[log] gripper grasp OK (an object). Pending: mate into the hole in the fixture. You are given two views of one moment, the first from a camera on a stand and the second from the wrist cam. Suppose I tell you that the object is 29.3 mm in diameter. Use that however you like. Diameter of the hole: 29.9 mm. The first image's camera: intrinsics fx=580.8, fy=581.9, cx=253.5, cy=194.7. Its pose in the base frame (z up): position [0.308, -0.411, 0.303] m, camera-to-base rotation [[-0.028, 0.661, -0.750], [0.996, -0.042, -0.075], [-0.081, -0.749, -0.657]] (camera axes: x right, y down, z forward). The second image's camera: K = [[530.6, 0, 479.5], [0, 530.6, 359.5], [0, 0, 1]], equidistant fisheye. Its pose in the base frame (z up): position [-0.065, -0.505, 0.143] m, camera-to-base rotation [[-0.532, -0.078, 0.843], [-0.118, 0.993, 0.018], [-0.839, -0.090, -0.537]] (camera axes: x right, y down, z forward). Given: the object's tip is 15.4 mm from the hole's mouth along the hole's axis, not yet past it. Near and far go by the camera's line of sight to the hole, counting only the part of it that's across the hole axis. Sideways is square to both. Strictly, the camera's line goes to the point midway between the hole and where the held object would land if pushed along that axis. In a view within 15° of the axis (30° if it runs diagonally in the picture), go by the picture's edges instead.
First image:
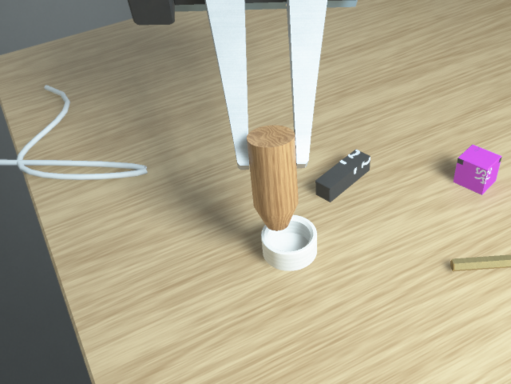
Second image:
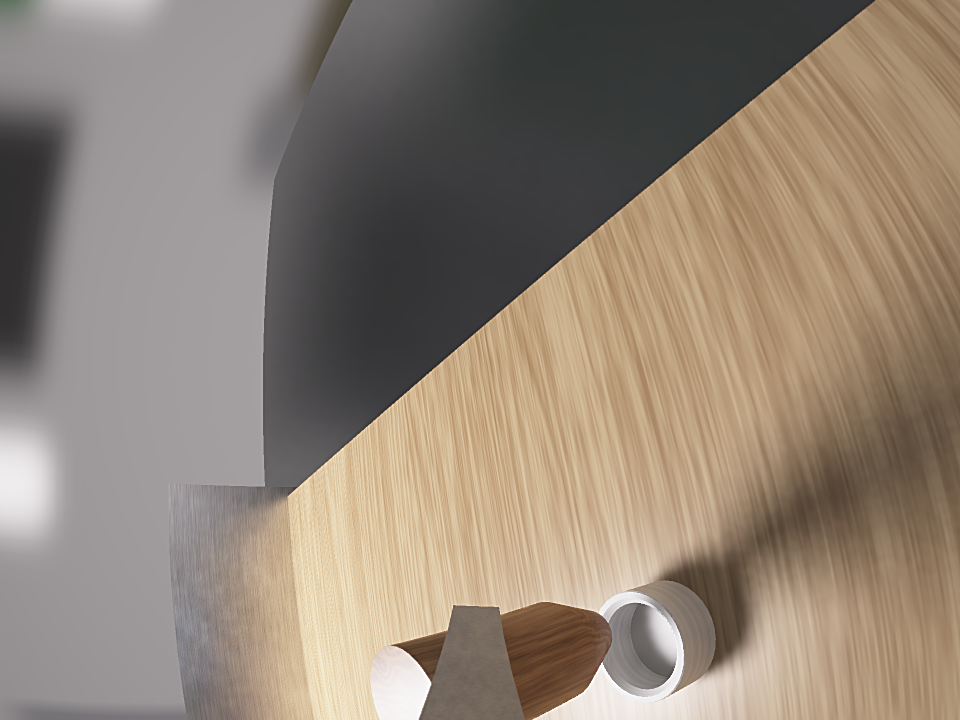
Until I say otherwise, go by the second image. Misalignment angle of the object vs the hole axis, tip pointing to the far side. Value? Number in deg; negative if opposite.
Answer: 7
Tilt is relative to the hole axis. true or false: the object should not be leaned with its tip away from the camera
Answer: true
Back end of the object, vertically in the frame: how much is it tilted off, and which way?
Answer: 5°, down
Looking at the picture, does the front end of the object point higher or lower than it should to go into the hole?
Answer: higher
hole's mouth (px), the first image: x=288, y=233
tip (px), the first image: x=277, y=224
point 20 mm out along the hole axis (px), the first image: x=287, y=212
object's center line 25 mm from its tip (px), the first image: x=275, y=192
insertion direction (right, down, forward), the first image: [0.08, 0.75, 0.66]
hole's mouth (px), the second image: x=635, y=648
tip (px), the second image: x=591, y=633
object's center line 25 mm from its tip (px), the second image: x=534, y=659
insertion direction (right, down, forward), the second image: [0.84, 0.09, 0.54]
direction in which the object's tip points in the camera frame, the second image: [0.75, 0.09, 0.65]
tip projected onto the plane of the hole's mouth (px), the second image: x=626, y=621
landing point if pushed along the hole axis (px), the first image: x=278, y=240
